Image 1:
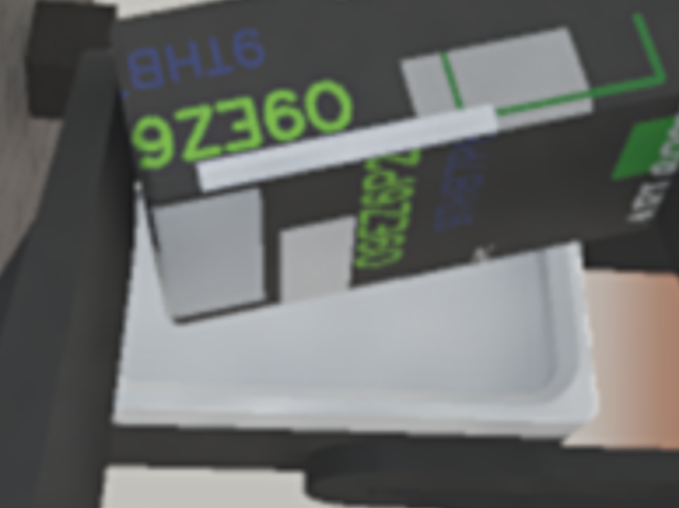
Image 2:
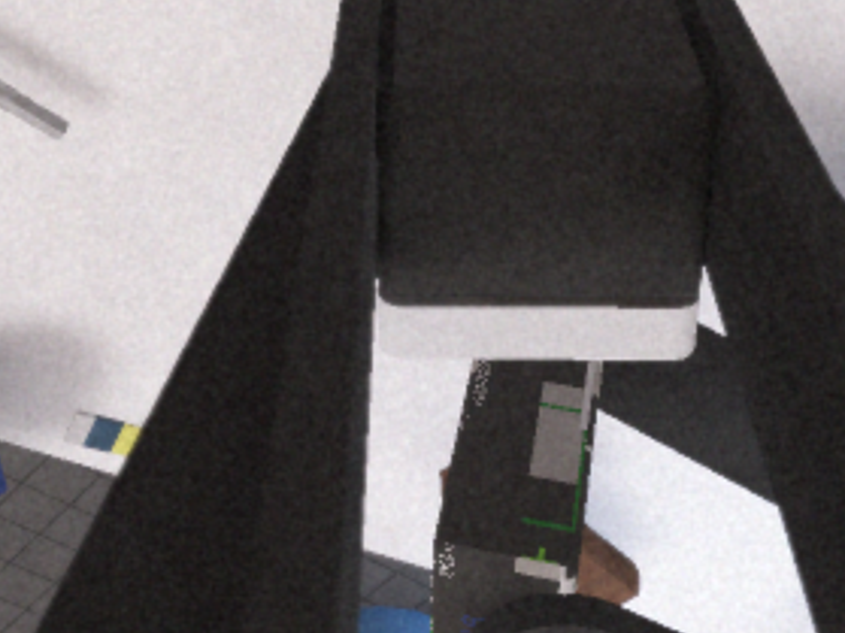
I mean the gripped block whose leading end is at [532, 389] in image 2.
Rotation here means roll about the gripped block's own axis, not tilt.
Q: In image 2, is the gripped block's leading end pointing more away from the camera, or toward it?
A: Toward
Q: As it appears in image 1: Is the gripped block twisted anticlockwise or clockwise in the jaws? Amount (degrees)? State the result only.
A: Anticlockwise, 12 deg
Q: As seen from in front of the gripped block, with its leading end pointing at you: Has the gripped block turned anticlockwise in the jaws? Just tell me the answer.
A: No
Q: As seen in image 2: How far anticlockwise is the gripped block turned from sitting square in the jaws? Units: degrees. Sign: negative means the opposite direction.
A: -12
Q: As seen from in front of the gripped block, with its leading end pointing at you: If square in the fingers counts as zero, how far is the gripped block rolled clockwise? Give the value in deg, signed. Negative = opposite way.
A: 12
